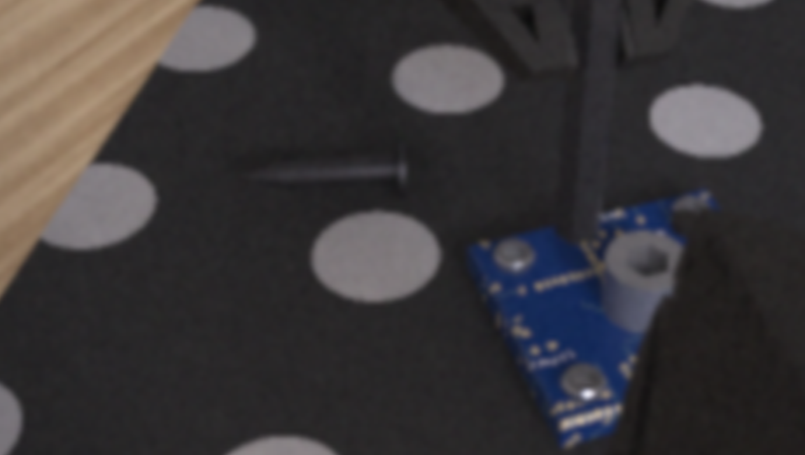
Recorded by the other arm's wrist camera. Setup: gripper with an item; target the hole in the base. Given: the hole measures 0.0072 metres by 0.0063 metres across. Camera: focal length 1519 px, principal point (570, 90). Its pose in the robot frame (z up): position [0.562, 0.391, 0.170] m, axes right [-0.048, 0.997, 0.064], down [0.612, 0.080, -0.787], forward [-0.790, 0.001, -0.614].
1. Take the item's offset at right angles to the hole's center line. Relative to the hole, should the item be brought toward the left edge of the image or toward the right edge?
It should be brought toward the right edge.
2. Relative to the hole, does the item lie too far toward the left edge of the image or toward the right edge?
It lies too far toward the left edge.
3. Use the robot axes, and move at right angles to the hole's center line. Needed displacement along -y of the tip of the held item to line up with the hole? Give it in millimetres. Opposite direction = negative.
-10.9
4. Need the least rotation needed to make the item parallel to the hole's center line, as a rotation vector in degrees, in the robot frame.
[0, 0, 0]
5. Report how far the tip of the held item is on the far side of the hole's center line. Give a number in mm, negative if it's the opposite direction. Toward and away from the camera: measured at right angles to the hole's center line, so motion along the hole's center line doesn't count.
-7.2
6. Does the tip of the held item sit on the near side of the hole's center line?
yes
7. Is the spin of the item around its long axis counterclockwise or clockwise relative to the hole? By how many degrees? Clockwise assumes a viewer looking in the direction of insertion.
6° clockwise
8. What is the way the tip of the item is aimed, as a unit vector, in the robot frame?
[0.00, 0.00, -1.00]
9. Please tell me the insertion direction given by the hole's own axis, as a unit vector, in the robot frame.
[0.00, 0.00, -1.00]
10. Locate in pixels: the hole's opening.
(647, 260)
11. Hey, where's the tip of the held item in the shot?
(576, 231)
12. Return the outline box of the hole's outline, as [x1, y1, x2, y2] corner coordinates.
[625, 244, 669, 276]
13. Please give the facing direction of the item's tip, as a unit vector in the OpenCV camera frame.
[-0.06, 0.79, 0.61]
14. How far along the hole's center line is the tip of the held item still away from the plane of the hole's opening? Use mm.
10.8 mm
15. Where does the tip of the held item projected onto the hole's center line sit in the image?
(654, 205)
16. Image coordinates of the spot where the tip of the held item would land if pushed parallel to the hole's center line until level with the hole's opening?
(571, 286)
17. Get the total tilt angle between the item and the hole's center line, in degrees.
0
